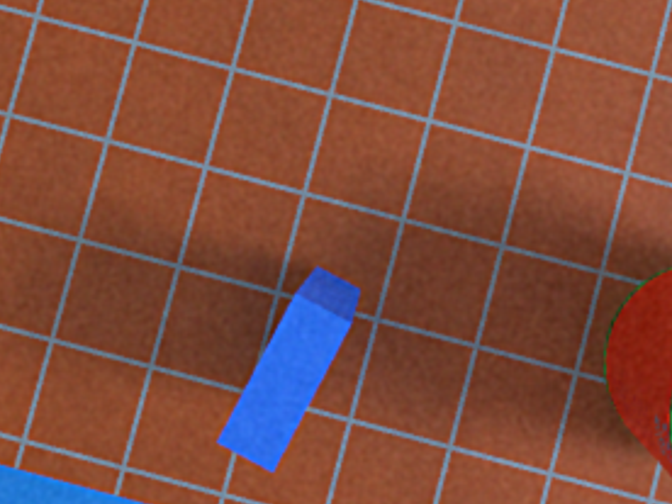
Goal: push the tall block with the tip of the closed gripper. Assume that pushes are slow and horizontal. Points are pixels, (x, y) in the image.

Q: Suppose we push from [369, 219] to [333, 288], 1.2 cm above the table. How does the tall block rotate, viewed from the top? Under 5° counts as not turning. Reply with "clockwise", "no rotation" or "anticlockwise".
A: no rotation
